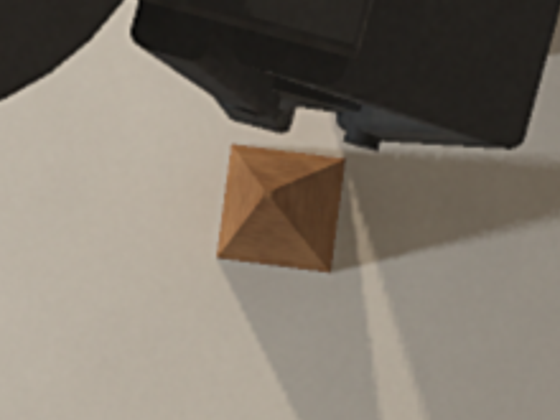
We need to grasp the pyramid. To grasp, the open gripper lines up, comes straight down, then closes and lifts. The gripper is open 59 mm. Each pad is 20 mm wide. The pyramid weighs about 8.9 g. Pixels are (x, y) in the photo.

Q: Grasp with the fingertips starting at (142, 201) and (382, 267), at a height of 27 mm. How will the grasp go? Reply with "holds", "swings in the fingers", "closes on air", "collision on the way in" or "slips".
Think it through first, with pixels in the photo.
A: Way in: clear.
The fingers overlap it by 21 mm from their tips.
Width at the pads: 13 mm
Once gripped, the pads press on it about 20° from head-on.
Weight: about 8.9 g
Center of mass: (277, 204), 3 mm horizontally from the middle of where it's gripped
The pads can hold that.
Answer: holds
